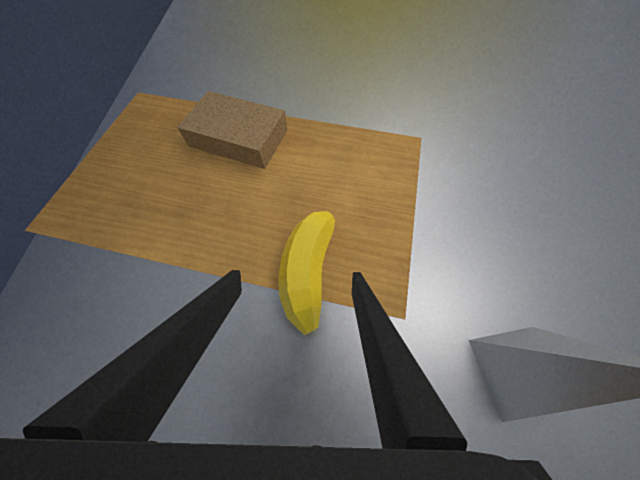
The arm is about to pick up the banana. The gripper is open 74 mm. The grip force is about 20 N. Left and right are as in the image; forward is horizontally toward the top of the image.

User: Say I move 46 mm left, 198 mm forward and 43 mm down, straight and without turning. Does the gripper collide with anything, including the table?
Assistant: Yes.
